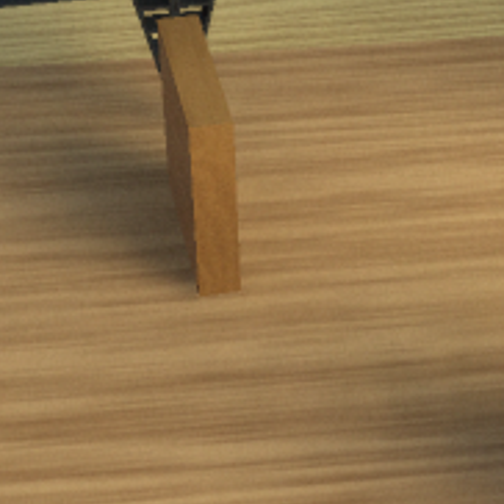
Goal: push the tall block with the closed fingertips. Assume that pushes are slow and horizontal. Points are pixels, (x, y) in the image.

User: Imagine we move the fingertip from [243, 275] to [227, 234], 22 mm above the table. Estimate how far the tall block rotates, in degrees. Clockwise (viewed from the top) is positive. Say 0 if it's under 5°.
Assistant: 0
